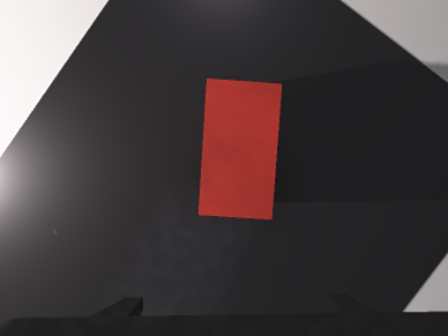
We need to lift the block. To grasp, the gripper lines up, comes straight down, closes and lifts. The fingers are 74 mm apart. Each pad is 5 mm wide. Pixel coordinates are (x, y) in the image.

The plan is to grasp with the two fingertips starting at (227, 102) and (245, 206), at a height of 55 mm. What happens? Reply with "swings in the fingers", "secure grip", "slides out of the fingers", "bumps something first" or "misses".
bumps something first
